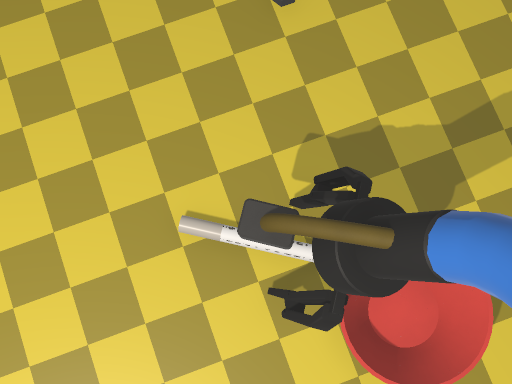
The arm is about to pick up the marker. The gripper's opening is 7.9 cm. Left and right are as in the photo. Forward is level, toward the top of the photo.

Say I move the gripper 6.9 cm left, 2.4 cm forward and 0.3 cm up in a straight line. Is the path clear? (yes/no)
yes
